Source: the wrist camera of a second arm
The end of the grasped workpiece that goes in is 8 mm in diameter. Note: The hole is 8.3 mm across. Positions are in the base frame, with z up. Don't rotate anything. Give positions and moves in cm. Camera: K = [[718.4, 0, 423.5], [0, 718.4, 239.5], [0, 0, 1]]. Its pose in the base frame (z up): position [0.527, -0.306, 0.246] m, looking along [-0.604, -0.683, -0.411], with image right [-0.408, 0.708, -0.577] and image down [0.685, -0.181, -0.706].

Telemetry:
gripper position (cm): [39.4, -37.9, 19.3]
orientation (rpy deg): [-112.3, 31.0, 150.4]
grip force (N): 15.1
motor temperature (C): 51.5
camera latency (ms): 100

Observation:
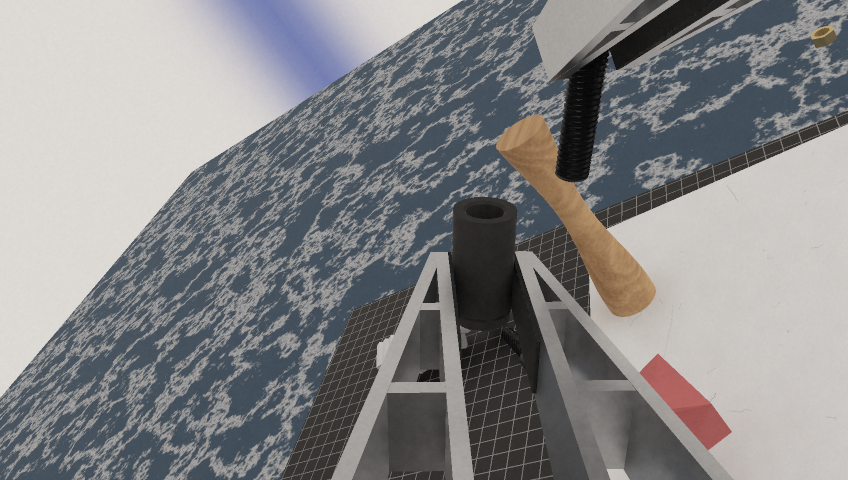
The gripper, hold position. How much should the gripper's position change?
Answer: [0.0, 0.0, 0.0]
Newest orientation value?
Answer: [-112.3, 31.0, 150.4]
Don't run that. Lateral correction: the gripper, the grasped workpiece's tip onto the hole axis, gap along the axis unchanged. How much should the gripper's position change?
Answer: [2.1, -0.7, 1.3]
